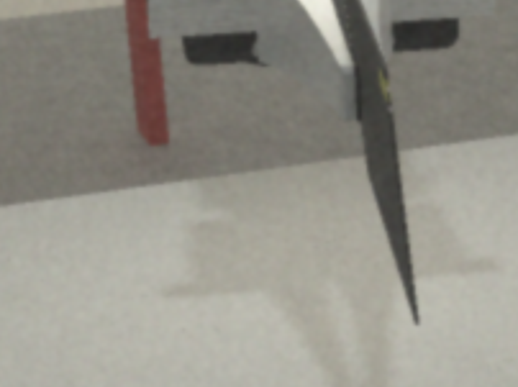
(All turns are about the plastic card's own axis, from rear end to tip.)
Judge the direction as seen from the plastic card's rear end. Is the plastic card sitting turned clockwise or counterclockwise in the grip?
clockwise
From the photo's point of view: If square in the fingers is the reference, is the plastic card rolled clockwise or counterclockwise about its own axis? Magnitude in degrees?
counterclockwise, 5°
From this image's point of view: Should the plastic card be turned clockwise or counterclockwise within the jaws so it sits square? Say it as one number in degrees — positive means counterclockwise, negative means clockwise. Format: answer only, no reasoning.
-5
